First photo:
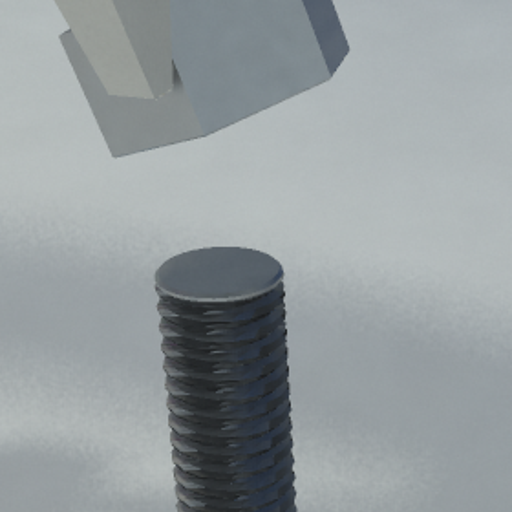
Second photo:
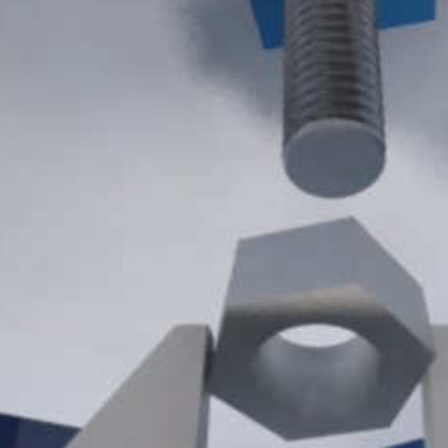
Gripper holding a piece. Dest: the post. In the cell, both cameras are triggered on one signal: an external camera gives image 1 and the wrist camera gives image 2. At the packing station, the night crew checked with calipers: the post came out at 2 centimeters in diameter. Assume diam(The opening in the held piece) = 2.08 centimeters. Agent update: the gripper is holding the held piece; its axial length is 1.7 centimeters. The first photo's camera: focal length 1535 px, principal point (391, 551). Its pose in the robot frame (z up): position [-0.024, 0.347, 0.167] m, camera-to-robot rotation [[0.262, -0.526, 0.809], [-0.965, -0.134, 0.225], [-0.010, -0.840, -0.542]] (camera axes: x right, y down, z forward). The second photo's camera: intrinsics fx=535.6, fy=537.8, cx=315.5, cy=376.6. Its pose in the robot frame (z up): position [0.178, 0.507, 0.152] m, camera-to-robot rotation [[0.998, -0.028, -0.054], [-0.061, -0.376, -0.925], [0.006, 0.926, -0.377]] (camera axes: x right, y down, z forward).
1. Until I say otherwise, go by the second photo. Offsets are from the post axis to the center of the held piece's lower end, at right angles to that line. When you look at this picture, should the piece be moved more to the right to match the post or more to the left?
right
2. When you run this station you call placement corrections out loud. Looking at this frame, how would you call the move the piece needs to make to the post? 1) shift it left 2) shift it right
2
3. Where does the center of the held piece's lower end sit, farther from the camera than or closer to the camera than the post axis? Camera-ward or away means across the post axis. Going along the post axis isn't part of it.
Farther
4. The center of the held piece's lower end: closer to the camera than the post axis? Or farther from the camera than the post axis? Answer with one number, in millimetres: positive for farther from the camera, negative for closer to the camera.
6
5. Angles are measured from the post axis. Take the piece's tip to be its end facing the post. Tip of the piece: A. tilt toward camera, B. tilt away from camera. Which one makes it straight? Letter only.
A
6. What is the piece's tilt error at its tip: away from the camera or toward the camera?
The tip is off by 21° away from the camera.
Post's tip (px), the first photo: (218, 269)
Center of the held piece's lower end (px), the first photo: (234, 104)
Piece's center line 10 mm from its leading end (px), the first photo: (205, 33)
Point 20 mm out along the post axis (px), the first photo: (208, 137)
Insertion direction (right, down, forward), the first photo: [0.01, 0.84, 0.54]
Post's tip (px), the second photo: (334, 165)
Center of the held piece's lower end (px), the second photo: (317, 304)
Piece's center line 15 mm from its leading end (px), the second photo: (317, 365)
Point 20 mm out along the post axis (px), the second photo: (336, 256)
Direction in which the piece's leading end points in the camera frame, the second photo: [0.00, -0.73, 0.68]
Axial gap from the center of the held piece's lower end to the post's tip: 26 mm
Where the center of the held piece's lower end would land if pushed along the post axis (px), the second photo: (316, 187)
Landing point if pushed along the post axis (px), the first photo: (246, 282)
